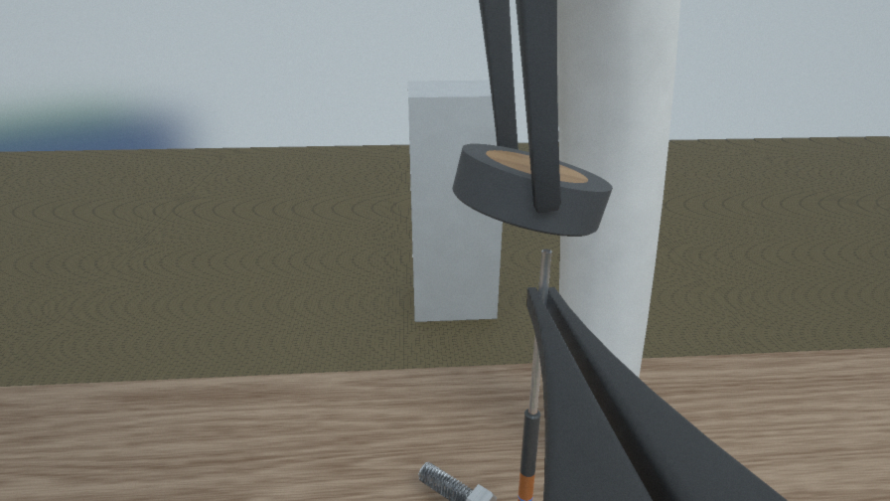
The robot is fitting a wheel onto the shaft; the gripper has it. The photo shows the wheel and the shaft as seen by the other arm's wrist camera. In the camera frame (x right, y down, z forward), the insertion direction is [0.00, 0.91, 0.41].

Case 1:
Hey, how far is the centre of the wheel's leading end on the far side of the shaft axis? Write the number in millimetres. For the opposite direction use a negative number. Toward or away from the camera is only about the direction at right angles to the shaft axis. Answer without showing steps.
+3
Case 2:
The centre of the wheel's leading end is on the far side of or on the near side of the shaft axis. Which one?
far side
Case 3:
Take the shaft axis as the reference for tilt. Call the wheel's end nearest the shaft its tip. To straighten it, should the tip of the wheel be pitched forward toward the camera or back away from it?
The tip should be pitched back away from the camera.
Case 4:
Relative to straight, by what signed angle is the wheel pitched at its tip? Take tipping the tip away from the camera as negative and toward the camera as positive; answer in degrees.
+5.5°
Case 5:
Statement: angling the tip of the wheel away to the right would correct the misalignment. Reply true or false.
true
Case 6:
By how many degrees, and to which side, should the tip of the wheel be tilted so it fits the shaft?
12.4° to the right
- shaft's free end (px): (546, 250)
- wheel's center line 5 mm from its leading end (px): (528, 192)
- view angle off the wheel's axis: 76.0 degrees
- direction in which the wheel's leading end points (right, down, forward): [-0.23, 0.91, 0.35]
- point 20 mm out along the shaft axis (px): (552, 190)
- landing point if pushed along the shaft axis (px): (521, 244)
